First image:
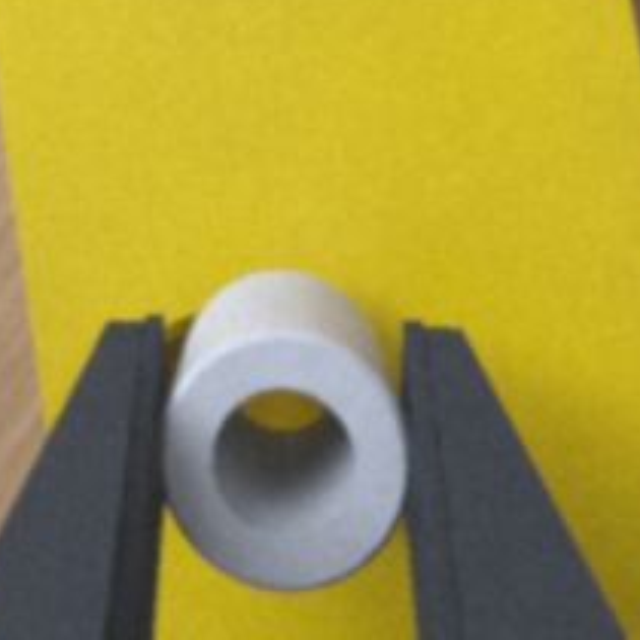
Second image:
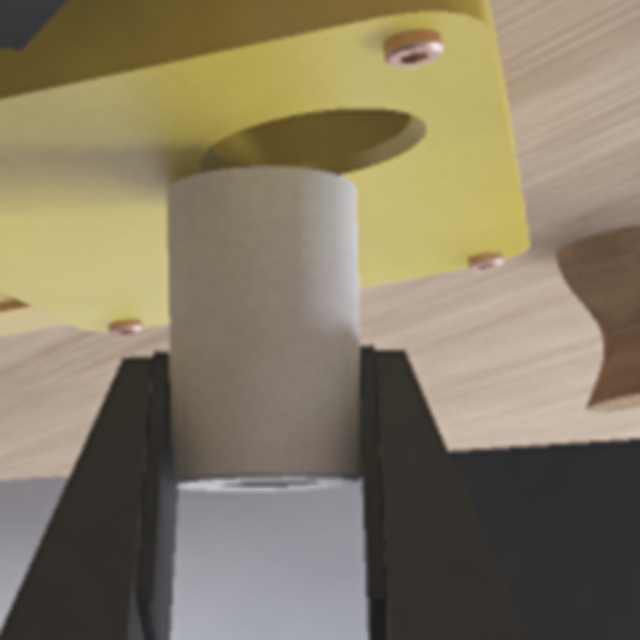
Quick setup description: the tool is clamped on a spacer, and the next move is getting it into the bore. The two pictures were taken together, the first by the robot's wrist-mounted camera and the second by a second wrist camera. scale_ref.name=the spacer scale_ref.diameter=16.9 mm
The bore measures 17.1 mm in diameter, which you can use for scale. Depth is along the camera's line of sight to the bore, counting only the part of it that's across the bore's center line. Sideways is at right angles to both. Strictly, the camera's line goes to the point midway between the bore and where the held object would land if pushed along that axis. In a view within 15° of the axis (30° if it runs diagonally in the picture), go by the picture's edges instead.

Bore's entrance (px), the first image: [227, 424]
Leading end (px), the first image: [282, 371]
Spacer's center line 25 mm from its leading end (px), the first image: [283, 457]
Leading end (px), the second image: [260, 192]
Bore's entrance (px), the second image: [313, 148]
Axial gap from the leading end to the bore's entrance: 1.7 mm
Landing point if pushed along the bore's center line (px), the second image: [258, 174]
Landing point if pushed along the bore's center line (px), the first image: [285, 367]
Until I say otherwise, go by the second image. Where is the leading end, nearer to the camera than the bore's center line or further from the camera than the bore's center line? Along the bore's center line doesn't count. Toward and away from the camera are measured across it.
Further
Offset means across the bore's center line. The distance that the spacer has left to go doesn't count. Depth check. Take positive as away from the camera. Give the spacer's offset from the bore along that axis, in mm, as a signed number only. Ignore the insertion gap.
+5.1
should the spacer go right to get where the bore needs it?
yes
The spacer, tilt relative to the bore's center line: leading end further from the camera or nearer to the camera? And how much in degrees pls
Nearer, 1°
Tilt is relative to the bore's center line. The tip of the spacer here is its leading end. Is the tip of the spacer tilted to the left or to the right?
The tip is tilted to the right.
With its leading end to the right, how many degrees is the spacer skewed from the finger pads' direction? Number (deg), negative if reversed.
0
